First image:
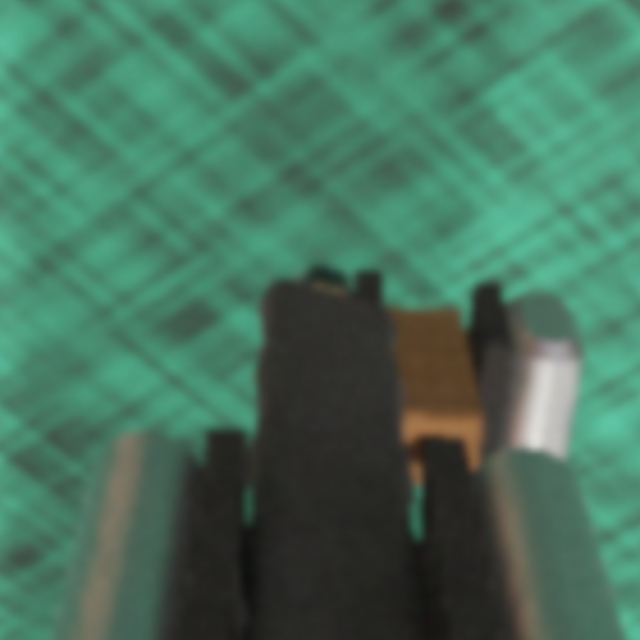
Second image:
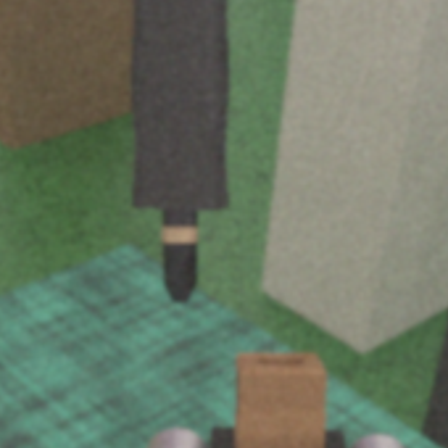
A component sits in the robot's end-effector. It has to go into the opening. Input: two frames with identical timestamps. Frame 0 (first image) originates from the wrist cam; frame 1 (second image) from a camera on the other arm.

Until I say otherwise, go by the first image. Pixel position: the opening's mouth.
(432, 451)

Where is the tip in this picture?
(326, 271)

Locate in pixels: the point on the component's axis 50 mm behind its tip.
(334, 596)

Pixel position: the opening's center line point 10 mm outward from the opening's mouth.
(441, 508)

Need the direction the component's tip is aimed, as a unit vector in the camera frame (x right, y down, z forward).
[0.10, -0.29, 0.95]

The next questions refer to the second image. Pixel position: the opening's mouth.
(280, 360)

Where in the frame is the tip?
(180, 302)

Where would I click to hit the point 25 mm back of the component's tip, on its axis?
(180, 51)

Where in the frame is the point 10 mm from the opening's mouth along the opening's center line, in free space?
(282, 249)

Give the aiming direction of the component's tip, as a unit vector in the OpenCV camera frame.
[0.00, 0.98, 0.22]

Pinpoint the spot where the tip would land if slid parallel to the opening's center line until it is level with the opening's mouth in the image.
(179, 321)

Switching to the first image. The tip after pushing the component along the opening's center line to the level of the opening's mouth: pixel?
(326, 263)

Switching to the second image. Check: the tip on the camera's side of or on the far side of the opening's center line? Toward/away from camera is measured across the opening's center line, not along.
far side

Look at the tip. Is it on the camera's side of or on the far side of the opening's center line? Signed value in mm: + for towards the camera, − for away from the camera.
-15.0

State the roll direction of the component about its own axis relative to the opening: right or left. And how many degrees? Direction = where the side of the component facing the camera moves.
left, 16 degrees

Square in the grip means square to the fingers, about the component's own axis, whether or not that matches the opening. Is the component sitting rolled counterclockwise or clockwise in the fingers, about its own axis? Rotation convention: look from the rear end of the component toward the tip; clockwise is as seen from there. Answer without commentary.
clockwise
